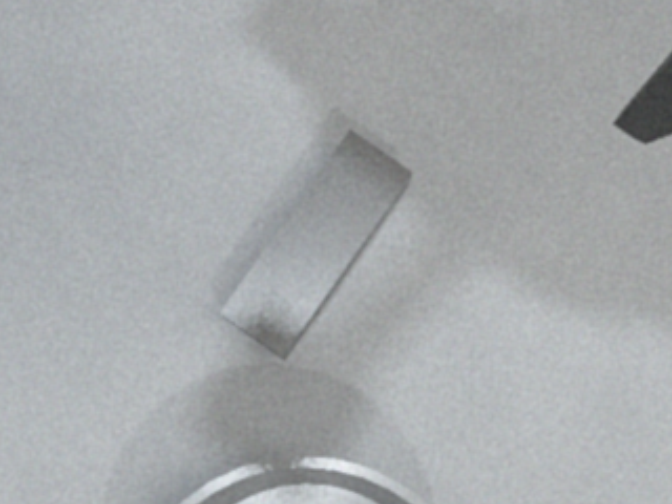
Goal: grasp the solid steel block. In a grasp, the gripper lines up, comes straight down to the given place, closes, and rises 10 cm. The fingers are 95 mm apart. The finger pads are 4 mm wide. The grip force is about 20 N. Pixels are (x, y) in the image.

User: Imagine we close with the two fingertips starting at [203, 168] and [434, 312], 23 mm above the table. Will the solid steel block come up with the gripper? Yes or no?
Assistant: No
